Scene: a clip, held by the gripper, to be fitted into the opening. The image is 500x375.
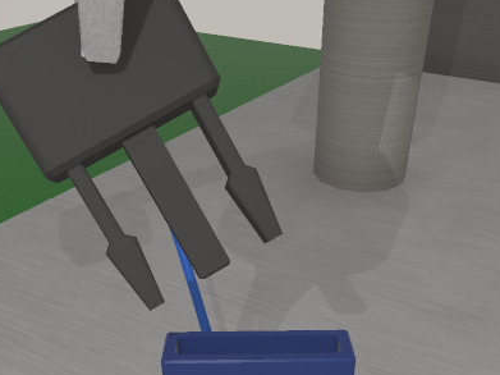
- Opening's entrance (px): [258, 344]
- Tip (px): [215, 272]
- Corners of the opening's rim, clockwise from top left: [177, 336], [337, 334], [342, 352], [174, 354]
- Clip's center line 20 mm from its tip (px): [159, 173]
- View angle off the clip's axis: 88.3 degrees
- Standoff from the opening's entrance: 15.8 mm
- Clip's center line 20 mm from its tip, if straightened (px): [211, 161]
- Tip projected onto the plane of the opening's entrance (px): [218, 346]
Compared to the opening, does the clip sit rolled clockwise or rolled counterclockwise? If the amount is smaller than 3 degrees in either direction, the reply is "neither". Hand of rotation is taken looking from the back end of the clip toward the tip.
Counterclockwise
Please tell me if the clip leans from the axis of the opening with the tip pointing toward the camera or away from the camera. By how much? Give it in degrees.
20.9 degrees toward
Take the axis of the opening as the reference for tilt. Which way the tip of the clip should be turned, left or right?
It should be turned to the left.
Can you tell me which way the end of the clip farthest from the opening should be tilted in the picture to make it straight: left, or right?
Right
